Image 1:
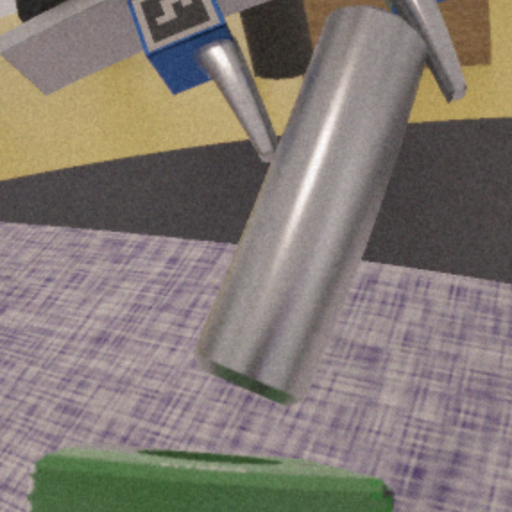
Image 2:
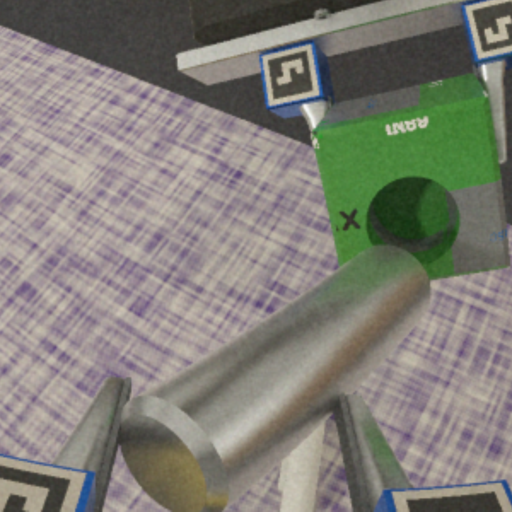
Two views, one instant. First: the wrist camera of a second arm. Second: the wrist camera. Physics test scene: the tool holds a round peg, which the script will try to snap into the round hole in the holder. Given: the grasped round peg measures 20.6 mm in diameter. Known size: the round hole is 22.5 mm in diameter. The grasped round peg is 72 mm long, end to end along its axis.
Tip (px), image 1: [243, 387]
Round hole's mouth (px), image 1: [208, 457]
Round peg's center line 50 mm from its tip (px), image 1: [346, 127]
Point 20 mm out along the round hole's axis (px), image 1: [219, 326]
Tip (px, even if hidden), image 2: [391, 285]
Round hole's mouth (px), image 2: [412, 222]
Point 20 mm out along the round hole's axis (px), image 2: [409, 258]
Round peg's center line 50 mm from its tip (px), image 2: [259, 395]
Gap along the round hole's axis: 11.5 mm
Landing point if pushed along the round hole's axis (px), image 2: [395, 263]
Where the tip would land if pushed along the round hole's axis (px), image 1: [238, 456]
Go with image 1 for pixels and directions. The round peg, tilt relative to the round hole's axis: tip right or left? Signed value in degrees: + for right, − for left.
-19
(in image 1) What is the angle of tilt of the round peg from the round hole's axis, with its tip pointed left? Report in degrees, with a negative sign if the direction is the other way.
19
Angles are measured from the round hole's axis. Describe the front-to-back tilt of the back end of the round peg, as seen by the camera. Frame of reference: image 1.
Leaning toward the camera
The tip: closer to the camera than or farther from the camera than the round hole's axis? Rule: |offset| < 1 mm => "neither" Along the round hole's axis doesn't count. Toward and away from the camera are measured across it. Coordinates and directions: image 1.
Farther
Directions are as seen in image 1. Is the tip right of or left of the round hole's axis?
Right
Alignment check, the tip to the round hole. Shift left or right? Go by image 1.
Left
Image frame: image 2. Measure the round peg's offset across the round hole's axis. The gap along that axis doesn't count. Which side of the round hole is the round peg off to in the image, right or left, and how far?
Left, 3.0 mm
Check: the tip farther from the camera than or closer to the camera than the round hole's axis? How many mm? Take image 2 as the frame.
Farther, 10.9 mm
